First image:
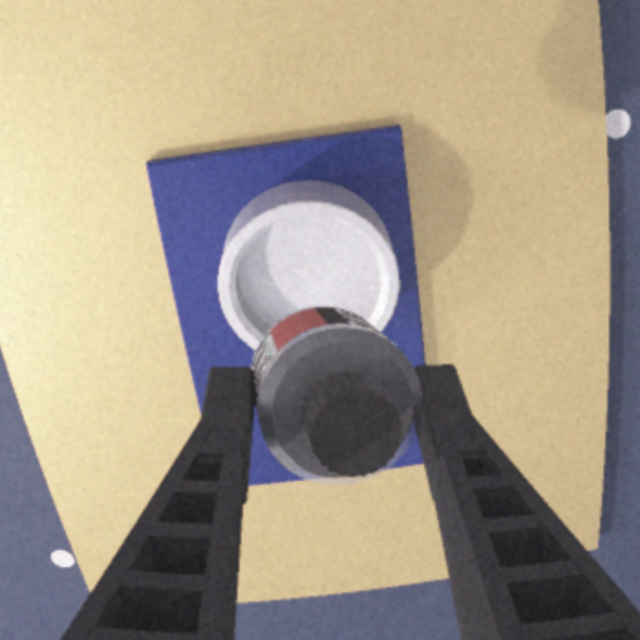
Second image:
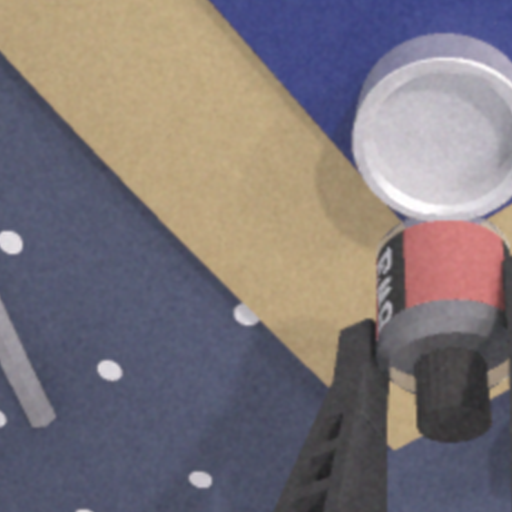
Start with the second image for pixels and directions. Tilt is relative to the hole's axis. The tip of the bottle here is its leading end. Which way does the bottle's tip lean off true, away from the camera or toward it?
Toward
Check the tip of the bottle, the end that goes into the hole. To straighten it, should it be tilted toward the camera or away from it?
Away from it
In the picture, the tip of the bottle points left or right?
left
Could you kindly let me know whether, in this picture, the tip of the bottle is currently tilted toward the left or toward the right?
The tip is tilted toward the left.
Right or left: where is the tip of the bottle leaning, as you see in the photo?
left
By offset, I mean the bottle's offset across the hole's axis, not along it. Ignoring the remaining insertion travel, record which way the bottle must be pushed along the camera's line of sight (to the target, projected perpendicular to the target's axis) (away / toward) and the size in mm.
Toward, 2.1 mm
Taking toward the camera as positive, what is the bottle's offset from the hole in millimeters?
-2.1 mm
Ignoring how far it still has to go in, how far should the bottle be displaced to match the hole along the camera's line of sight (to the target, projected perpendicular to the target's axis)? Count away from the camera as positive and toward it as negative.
-2.1 mm
